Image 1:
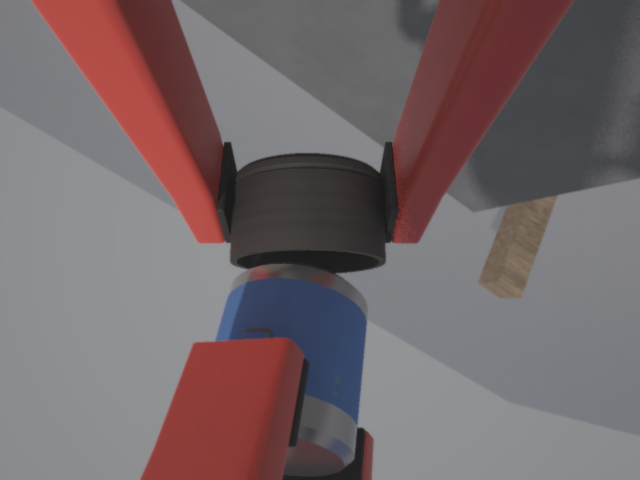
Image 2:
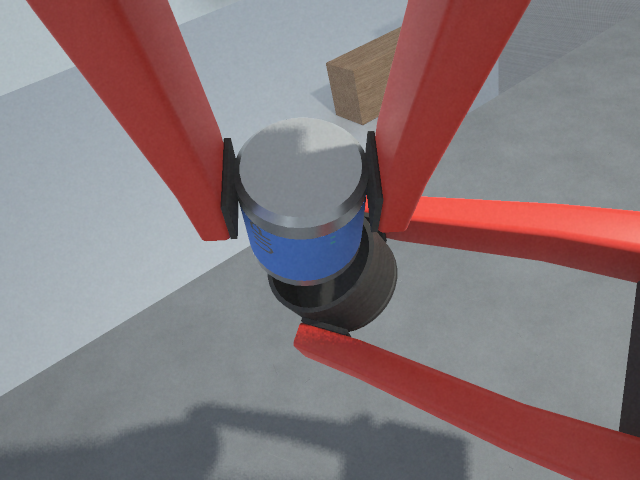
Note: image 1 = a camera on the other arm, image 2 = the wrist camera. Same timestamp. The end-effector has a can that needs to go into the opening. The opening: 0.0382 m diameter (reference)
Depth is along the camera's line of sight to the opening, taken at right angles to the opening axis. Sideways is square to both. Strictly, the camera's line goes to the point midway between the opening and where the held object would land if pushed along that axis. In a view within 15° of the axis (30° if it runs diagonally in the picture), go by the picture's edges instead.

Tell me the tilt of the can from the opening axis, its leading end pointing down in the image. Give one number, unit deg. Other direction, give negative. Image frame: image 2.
19
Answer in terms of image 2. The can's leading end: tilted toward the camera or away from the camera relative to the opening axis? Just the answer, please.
Away
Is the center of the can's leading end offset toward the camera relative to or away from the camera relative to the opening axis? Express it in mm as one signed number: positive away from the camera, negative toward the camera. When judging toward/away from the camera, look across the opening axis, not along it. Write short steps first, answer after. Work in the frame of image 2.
Image 2: leading end at (305, 238), opening at (318, 255)
Image 1: leading end at (299, 297), opening at (308, 263)
Let g be the gap along the axis, d the offset away from image 2's camera, and s the offset downward in image 2
s ≈ -1.6 mm
In image 2 it looks 7.1 mm out along the axis: 0.62 g + 0.78 d + 0.01 s = 7.1
In image 1 it looks 9.2 mm out along the axis: 0.99 g + 0.14 d + 0.08 s = 9.2
Solving: g = 9.2 mm, d = 1.8 mm
So: 1.8
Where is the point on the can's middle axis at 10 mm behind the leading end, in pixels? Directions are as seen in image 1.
(293, 331)
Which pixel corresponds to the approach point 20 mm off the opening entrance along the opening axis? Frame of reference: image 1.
(307, 339)
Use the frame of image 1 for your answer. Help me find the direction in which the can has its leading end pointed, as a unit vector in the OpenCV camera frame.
[0.14, -0.79, 0.60]
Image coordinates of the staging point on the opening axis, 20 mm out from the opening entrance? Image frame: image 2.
(289, 229)
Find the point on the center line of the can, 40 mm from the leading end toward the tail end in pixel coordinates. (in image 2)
(300, 166)
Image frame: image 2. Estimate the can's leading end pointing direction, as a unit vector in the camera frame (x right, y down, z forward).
[0.02, 0.48, 0.88]
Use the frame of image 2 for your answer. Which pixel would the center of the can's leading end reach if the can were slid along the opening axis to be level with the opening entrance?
(318, 249)
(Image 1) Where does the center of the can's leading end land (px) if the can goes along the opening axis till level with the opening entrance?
(299, 263)
